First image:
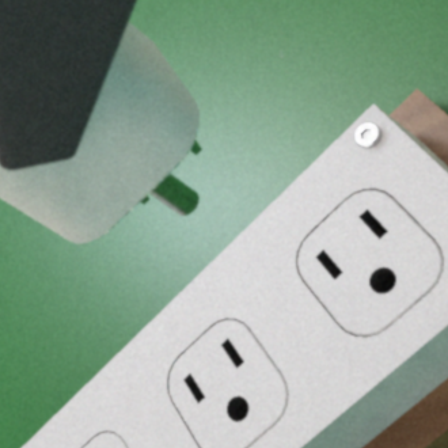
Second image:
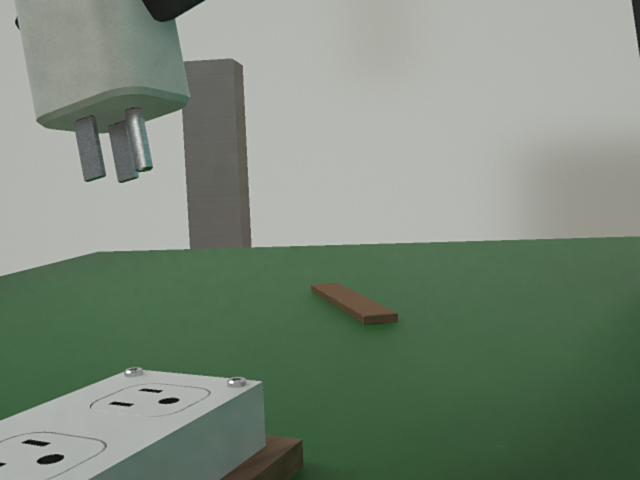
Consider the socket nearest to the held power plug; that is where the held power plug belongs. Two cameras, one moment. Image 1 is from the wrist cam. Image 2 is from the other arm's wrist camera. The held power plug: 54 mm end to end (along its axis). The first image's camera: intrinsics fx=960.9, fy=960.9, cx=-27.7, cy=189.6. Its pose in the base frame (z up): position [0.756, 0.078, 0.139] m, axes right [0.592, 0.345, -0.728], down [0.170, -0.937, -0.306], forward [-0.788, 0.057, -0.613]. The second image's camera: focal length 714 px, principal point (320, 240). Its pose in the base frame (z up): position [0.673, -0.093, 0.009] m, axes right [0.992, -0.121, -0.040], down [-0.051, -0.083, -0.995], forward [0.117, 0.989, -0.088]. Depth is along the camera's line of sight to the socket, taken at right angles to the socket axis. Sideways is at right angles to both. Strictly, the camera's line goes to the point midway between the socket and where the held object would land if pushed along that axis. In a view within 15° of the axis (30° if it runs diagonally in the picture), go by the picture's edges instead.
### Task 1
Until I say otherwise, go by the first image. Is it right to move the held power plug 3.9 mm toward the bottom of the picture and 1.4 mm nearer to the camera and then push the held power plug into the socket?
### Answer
No. That move goes the wrong way. Tilt the held power plug's tail end 6° toward the bottom of the picture and 10° nearer to the camera, pivoting on its tip. Move the held power plug 3.9 mm toward the top of the picture and 1.4 mm nearer to the camera. Then slide it straight in.
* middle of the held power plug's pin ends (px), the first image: (177, 184)
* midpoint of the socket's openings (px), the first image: (365, 261)
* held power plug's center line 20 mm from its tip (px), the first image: (99, 128)
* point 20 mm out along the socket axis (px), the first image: (317, 234)
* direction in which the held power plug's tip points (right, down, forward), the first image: [0.75, 0.46, 0.48]
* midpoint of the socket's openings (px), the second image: (151, 398)
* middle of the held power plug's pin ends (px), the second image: (127, 175)
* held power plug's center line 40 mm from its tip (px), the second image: (99, 28)
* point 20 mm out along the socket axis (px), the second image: (147, 327)
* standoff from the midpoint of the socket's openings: 61.5 mm
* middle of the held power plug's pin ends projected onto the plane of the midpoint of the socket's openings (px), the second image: (141, 403)
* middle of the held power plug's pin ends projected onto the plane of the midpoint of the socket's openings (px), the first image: (350, 274)
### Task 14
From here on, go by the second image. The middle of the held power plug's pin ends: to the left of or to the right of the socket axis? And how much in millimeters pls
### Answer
left, 2.7 mm
